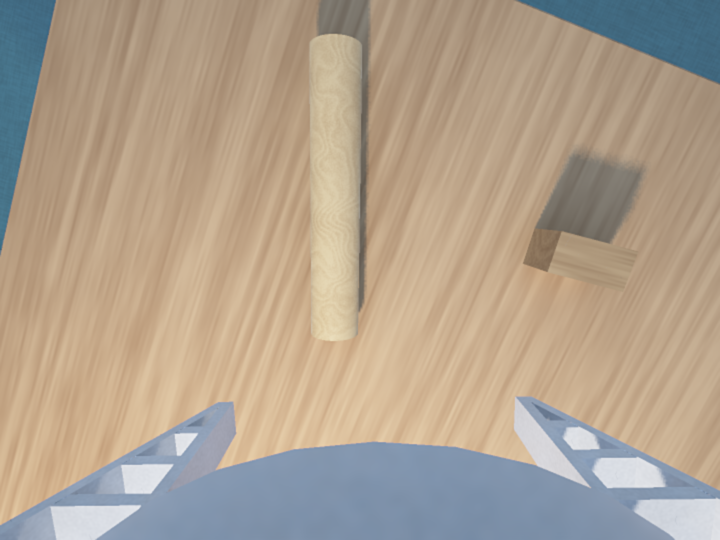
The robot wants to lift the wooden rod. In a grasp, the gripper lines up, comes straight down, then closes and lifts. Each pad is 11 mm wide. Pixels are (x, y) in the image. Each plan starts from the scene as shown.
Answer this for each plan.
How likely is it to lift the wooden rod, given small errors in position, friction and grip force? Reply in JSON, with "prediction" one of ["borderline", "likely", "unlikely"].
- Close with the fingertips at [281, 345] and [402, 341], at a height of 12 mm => {"prediction": "unlikely"}
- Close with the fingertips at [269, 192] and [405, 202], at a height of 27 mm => {"prediction": "unlikely"}
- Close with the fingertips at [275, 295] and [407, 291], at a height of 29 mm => {"prediction": "unlikely"}
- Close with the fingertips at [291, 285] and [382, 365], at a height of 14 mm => {"prediction": "unlikely"}
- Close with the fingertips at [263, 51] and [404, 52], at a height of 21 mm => {"prediction": "borderline"}
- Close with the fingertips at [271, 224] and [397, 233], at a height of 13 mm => {"prediction": "likely"}
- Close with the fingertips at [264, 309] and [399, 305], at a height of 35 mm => {"prediction": "unlikely"}
